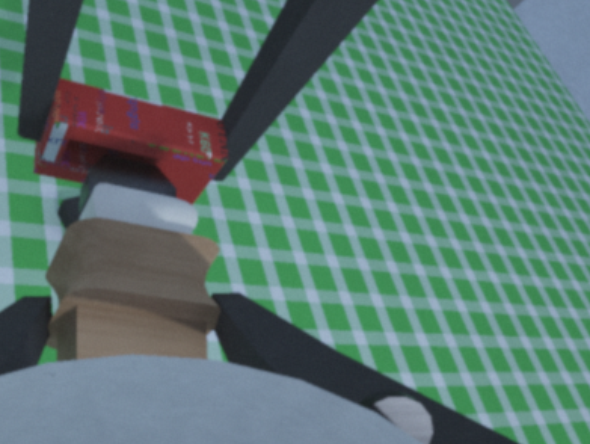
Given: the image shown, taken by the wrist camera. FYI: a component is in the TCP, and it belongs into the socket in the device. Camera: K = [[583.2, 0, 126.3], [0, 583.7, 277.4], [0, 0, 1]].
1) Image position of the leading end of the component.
(127,166)
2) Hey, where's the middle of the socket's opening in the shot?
(108,161)
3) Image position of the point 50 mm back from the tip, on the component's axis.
(129,318)
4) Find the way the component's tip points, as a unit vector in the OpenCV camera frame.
[-0.01, -0.88, 0.48]
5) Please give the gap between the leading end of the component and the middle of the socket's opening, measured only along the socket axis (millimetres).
0.2 mm
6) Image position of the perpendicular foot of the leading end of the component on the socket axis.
(108,162)
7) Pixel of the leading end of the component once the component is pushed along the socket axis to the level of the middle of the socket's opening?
(127,165)
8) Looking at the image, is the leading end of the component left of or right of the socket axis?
Right
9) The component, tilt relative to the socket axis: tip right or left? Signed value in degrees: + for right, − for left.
1
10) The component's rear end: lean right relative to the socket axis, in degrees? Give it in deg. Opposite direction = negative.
-1
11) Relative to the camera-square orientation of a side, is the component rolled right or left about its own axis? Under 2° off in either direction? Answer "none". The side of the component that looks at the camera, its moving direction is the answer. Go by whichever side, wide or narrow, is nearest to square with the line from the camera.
Right
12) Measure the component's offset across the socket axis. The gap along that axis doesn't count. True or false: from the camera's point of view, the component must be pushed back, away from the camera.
False
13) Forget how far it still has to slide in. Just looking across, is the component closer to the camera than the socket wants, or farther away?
farther away
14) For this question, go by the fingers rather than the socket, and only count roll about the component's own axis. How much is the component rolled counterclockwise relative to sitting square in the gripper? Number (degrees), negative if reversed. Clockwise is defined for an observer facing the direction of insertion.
-20
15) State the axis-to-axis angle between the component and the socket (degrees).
1°
